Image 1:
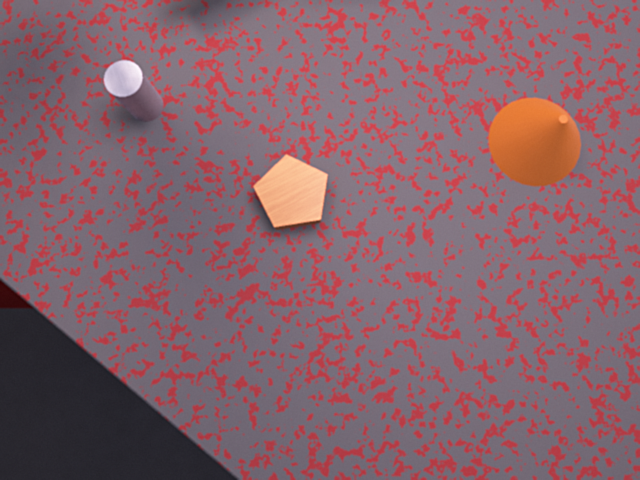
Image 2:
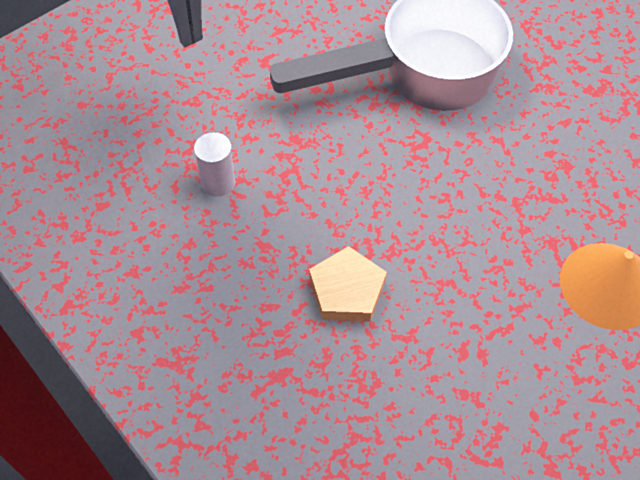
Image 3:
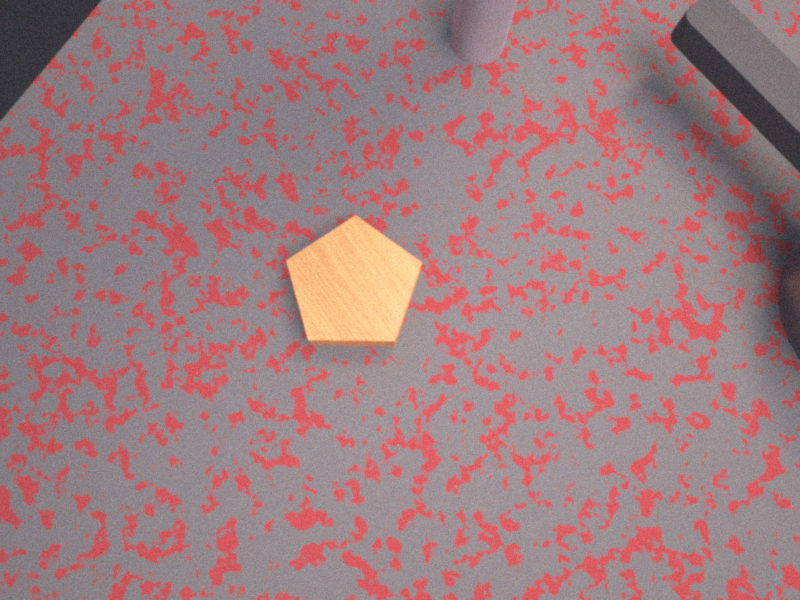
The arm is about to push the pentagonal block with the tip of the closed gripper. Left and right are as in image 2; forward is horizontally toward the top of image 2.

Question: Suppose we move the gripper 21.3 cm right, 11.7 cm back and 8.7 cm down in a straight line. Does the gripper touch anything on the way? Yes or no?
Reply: No
